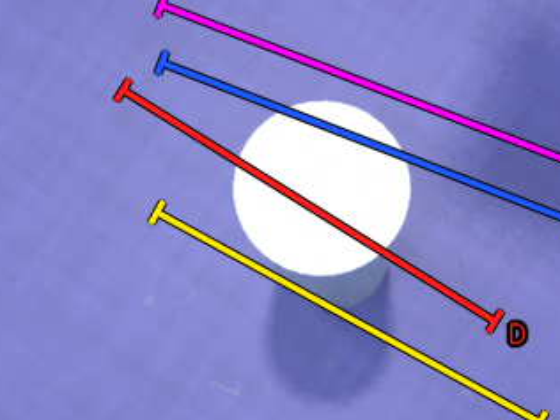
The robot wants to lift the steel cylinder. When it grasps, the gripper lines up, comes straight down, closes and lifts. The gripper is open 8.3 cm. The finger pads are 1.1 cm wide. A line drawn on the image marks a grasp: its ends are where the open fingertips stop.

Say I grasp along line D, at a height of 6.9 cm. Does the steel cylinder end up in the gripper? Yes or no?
Yes
